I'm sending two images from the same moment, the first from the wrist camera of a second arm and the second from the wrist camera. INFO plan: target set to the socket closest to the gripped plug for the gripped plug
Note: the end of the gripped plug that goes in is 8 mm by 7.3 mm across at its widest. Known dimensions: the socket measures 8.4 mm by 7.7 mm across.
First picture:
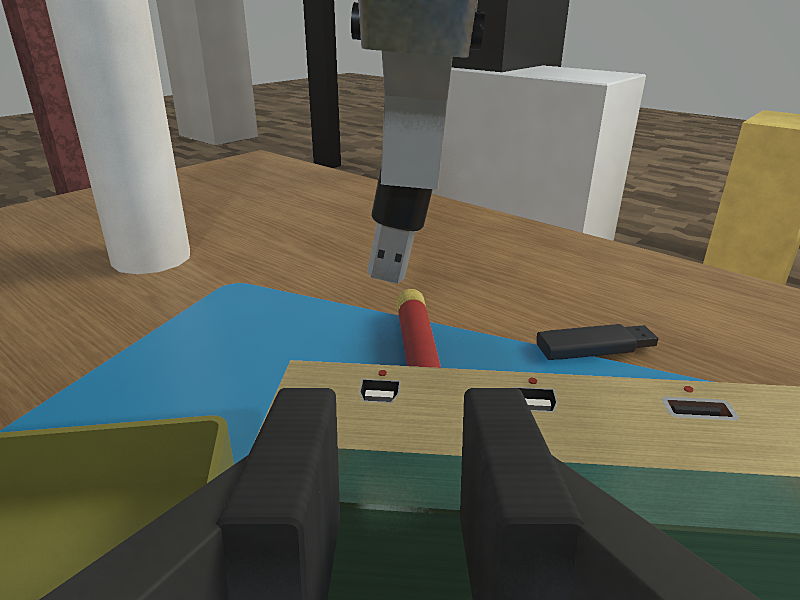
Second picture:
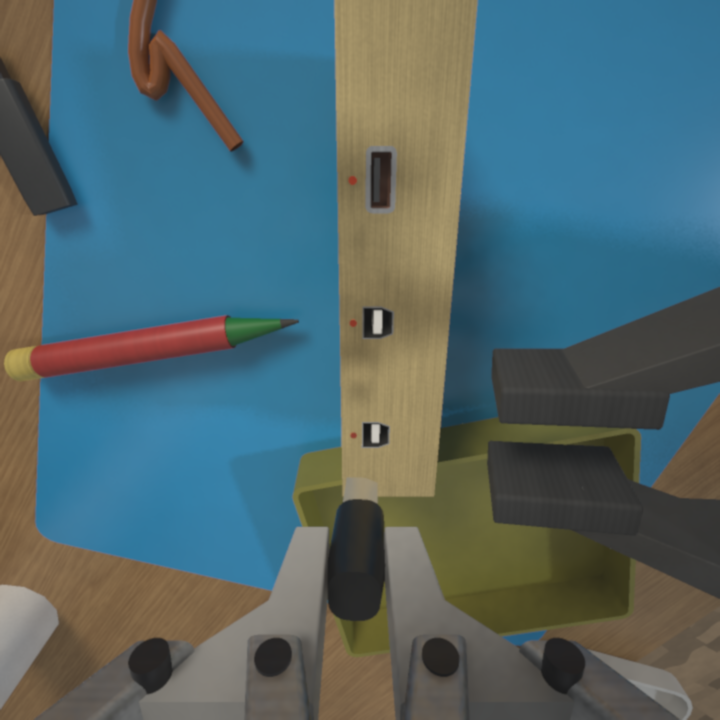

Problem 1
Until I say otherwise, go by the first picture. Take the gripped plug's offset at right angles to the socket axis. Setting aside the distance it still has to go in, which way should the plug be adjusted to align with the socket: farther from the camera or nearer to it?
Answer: Nearer
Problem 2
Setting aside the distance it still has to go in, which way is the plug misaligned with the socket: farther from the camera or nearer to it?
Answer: Farther
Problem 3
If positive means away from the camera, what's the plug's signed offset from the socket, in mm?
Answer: +4.2 mm
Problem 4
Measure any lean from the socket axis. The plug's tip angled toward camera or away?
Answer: toward
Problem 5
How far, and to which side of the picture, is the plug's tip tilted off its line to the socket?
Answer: 11.6° to the left
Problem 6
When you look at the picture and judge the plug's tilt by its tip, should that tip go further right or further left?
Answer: The tip should go further right.
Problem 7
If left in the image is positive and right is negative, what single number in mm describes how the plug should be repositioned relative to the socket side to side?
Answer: +1.6 mm
